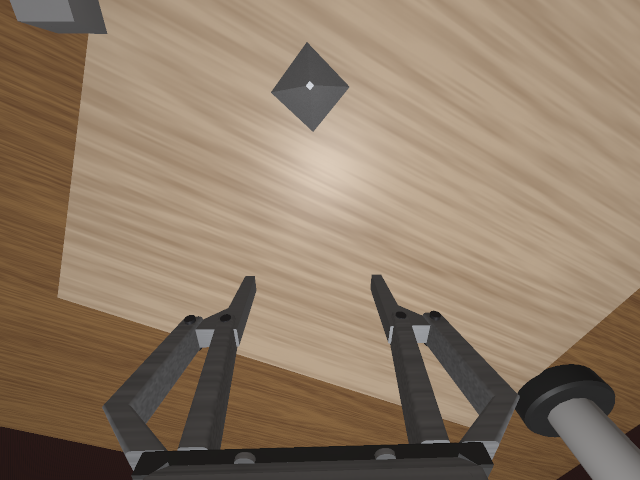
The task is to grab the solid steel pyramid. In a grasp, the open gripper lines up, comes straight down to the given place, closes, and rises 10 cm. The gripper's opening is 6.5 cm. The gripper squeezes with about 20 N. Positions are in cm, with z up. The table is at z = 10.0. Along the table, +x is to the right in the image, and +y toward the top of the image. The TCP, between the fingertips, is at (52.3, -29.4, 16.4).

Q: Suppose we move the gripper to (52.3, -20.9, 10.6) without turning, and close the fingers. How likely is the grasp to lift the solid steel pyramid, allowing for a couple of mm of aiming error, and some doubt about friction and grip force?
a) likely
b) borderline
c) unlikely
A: c

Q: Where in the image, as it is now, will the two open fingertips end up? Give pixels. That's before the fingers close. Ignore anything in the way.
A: (259, 115) and (363, 115)
